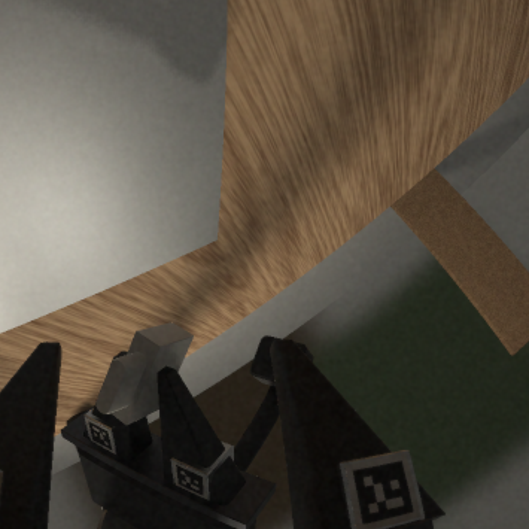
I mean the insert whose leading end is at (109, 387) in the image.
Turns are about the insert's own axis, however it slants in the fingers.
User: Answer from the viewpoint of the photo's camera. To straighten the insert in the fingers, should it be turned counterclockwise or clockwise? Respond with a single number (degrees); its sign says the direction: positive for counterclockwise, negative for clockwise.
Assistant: +16
